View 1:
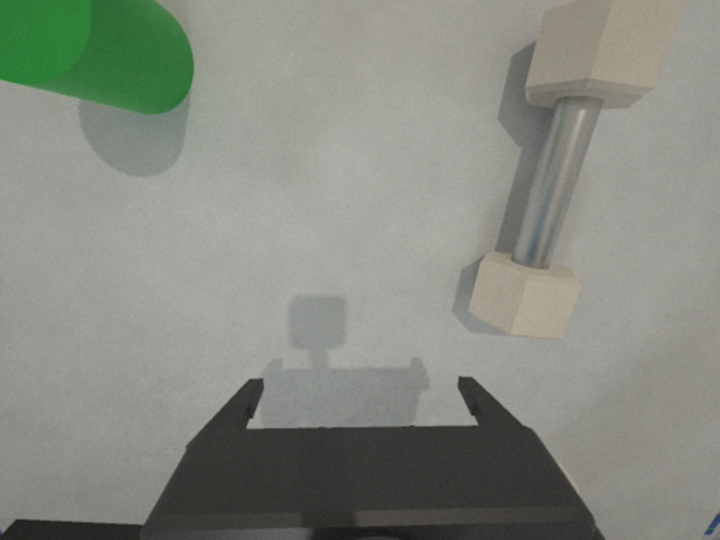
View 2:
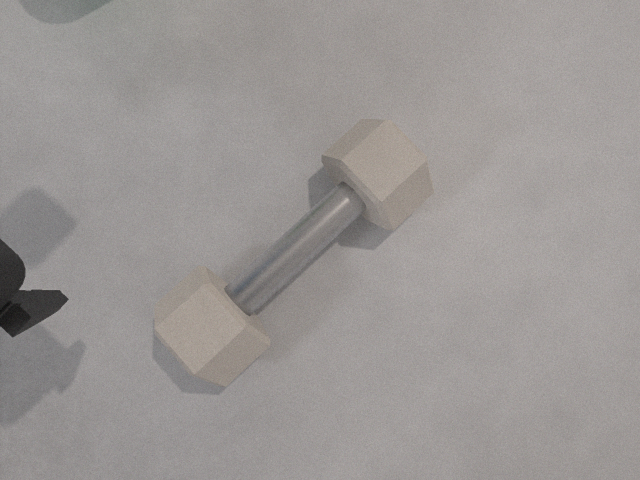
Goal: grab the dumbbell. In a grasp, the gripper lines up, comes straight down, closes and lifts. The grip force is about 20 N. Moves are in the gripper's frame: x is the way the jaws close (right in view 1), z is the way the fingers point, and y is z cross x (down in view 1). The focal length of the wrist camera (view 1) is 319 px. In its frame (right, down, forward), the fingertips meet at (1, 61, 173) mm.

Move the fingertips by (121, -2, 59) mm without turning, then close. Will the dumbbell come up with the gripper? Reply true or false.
false
